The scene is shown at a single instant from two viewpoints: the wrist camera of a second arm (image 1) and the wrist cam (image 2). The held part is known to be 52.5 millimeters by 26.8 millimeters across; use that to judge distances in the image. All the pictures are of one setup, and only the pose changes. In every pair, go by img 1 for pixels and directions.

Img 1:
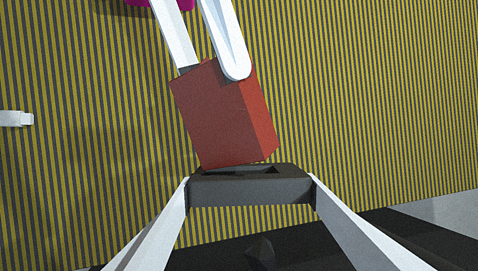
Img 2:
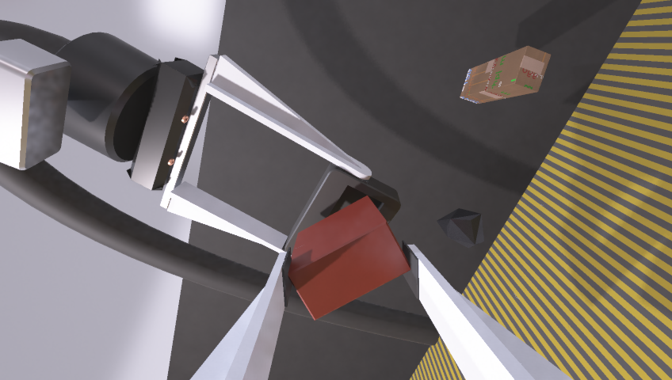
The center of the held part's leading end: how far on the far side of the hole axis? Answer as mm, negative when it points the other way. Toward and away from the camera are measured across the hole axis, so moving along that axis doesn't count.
-2.4
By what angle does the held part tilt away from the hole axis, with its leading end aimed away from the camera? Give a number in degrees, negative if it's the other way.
6

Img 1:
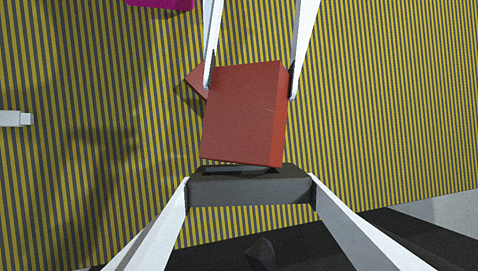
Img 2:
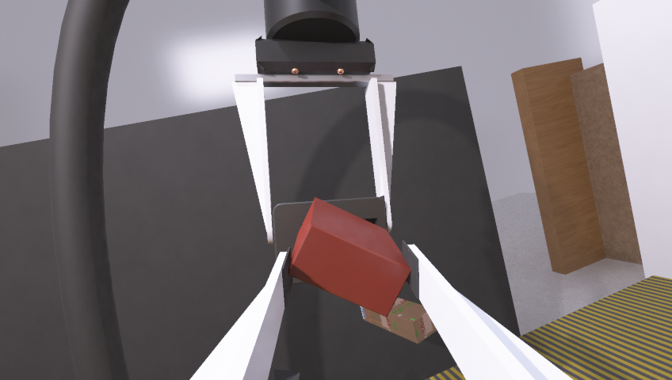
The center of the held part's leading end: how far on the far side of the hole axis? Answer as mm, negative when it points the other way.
-7.5
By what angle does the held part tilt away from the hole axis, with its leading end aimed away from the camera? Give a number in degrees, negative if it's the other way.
-12

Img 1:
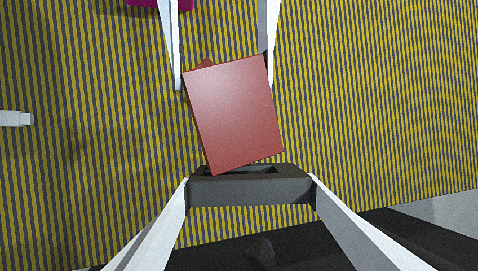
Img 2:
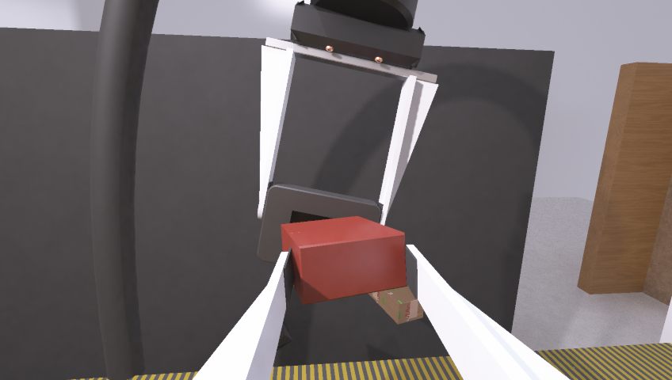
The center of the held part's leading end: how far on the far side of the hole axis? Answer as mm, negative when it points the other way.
0.1
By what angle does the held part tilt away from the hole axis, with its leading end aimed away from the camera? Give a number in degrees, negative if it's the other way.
9
